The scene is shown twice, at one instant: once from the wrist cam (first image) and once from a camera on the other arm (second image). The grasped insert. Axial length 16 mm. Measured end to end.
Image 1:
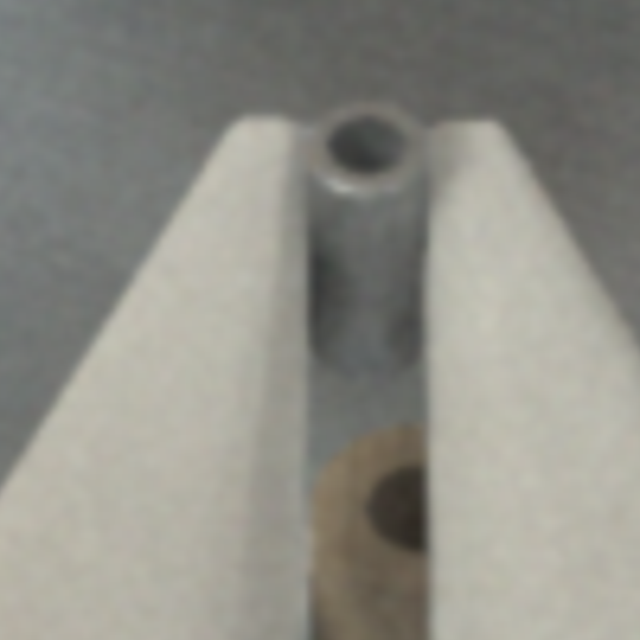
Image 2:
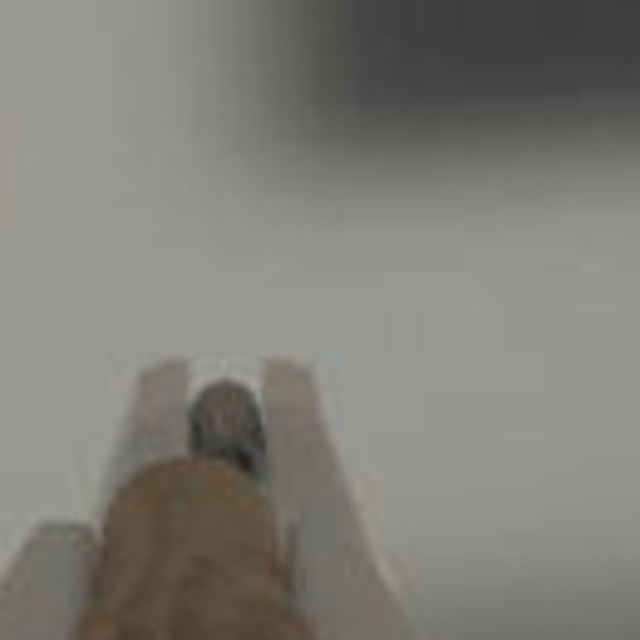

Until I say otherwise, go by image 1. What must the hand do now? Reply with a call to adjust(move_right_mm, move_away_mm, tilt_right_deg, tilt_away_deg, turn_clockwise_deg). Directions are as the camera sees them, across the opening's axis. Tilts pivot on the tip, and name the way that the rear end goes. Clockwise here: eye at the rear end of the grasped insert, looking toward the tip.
adjust(3.4, 0.0, 0, 0, 0)
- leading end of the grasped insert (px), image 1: [366, 337]
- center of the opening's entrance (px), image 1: [421, 508]
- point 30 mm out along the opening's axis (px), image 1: [430, 193]
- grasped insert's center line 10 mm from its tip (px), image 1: [367, 224]
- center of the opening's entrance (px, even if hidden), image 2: [190, 539]
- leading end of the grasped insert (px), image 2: [229, 468]
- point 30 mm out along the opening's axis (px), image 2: [189, 426]
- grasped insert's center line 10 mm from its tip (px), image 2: [226, 433]
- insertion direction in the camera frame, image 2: [0.00, 0.08, -1.00]
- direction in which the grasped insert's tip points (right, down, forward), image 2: [0.00, 0.08, -1.00]
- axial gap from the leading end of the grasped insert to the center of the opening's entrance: 17.4 mm
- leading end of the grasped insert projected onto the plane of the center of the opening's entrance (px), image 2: [234, 537]
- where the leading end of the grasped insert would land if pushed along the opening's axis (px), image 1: [366, 507]
